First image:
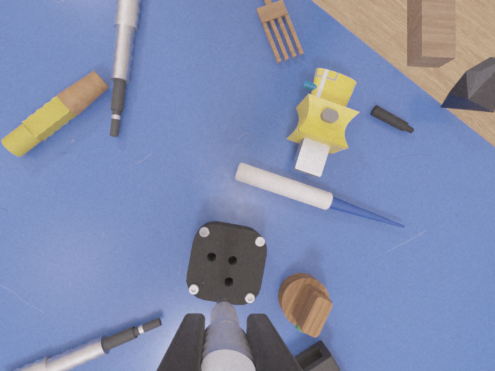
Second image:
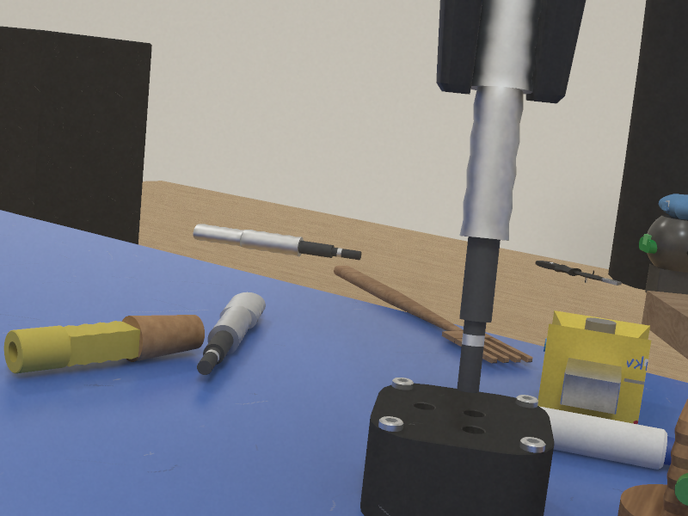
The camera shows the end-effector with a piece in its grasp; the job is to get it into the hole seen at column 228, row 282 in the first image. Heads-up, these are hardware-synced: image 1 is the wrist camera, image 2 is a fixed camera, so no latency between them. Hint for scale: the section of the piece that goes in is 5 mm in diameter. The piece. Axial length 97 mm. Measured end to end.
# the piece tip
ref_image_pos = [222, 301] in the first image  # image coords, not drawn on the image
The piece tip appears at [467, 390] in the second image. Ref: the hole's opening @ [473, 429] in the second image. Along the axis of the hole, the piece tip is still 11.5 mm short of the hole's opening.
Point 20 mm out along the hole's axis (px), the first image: [230, 292]
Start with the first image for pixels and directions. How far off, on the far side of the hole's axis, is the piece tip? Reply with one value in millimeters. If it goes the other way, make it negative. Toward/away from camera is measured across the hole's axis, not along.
6.8
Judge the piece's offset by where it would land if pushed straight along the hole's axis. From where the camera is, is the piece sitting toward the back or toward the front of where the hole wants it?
back
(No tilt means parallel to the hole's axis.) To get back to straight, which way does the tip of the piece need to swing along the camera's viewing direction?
Toward the camera
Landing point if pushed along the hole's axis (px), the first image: [222, 294]
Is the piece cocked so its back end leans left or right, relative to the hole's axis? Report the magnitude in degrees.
Right, 1°
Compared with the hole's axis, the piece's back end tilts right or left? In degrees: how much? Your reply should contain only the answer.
Right, 1°
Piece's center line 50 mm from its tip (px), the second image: [491, 170]
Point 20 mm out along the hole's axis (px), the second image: [484, 347]
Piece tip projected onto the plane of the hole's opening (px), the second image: [461, 438]
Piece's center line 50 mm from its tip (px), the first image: [224, 323]
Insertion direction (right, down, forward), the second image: [-0.10, 0.98, 0.18]
